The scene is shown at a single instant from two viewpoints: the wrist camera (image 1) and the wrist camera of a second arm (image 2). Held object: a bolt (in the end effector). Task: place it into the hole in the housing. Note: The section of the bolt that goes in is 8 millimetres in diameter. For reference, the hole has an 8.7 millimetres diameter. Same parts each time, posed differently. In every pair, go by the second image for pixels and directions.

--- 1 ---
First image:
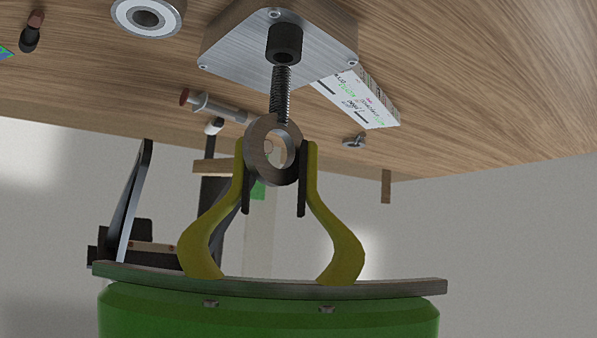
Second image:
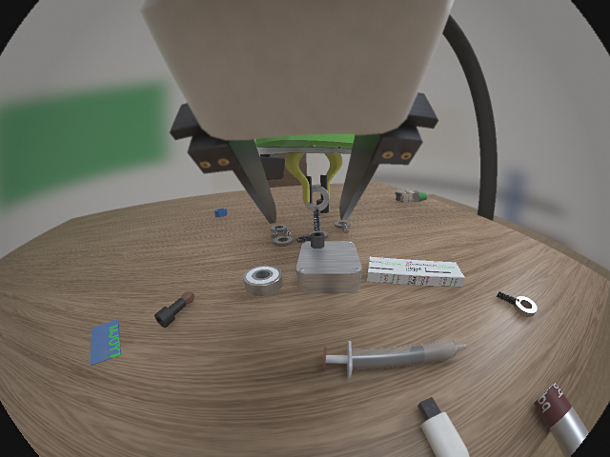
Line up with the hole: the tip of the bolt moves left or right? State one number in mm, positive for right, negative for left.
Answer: 0.0
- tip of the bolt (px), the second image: (317, 230)
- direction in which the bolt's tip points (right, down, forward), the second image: [0.04, 0.96, 0.29]
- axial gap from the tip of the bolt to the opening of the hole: 5.2 mm

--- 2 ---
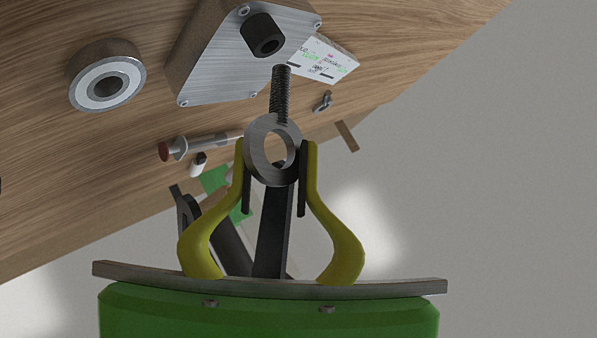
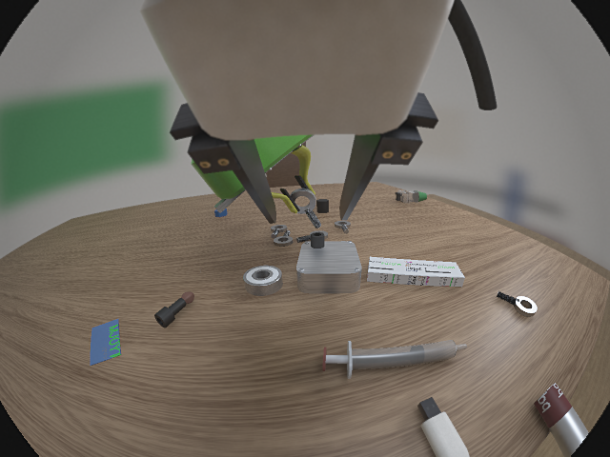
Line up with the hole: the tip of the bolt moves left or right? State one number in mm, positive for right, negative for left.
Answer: -1.2
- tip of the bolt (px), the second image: (318, 225)
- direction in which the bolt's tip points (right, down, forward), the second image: [0.49, 0.69, 0.54]
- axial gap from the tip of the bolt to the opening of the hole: 10.6 mm

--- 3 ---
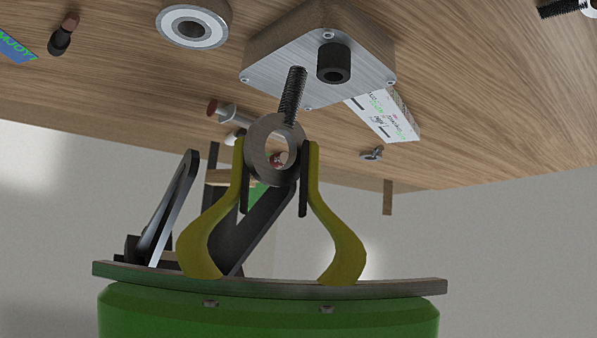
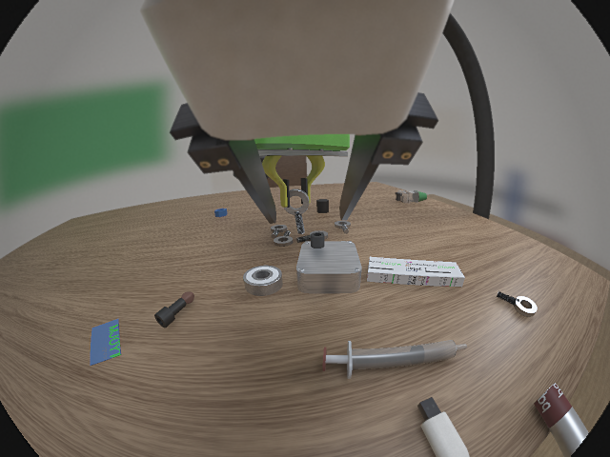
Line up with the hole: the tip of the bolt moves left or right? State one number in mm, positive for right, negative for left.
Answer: +17.4
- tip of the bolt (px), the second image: (301, 232)
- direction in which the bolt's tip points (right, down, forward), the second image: [0.15, 0.90, 0.41]
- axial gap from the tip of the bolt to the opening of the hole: 3.8 mm

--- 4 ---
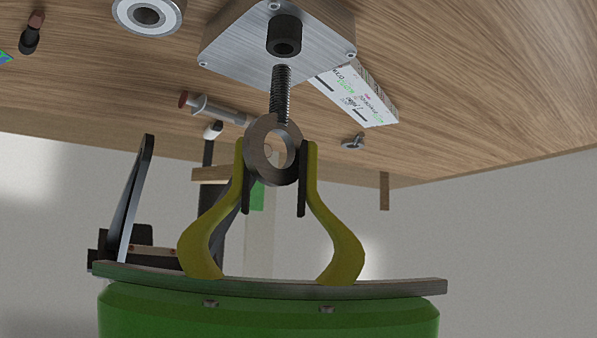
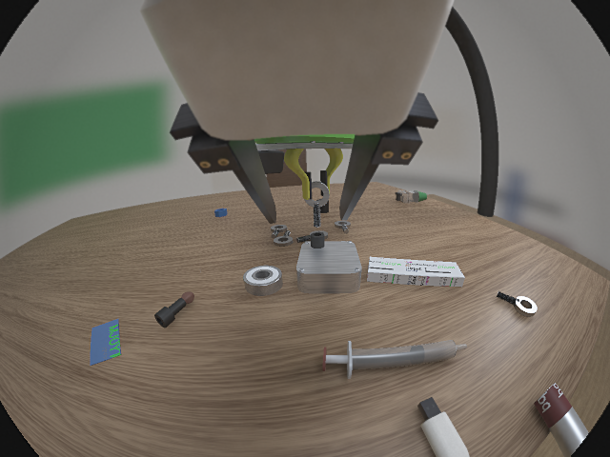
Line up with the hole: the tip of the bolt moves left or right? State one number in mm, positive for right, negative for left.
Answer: 0.0
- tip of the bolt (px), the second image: (317, 226)
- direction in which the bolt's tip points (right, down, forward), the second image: [0.04, 0.94, 0.33]
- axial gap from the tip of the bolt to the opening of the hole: 9.8 mm

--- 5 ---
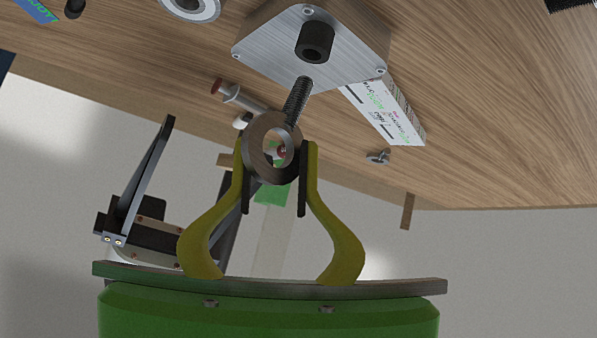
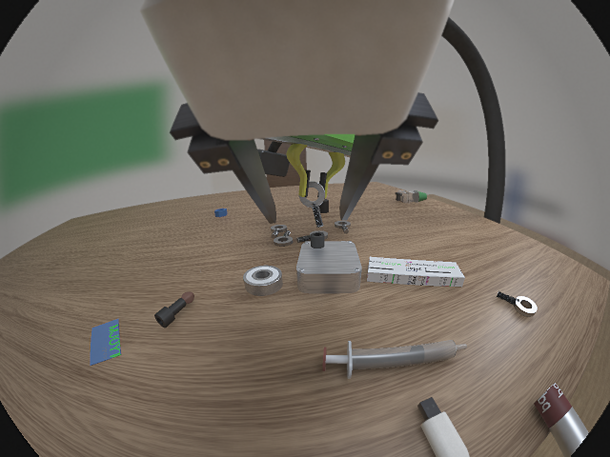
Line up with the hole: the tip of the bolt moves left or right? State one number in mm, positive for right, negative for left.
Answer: -3.1
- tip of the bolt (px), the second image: (320, 226)
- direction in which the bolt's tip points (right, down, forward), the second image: [0.25, 0.94, 0.21]
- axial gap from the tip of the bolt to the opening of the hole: 10.9 mm

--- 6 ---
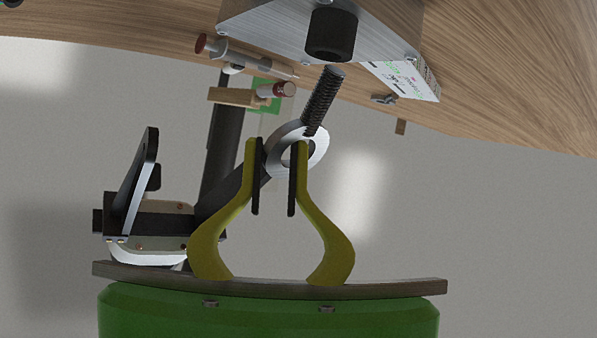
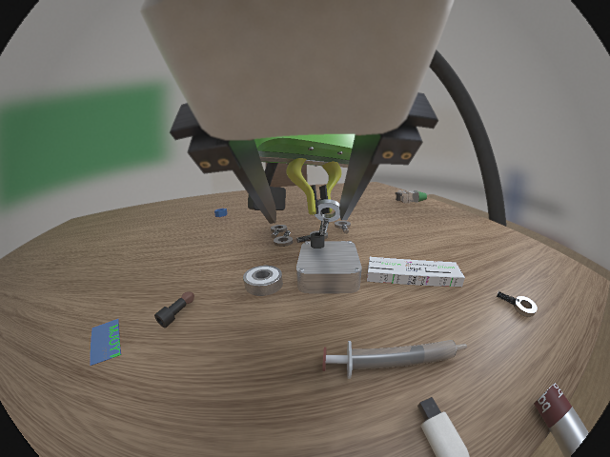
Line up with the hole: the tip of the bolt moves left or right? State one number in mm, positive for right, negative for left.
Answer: -5.6
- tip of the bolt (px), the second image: (322, 232)
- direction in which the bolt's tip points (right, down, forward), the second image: [-0.09, 0.60, 0.80]
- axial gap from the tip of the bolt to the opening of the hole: 3.0 mm
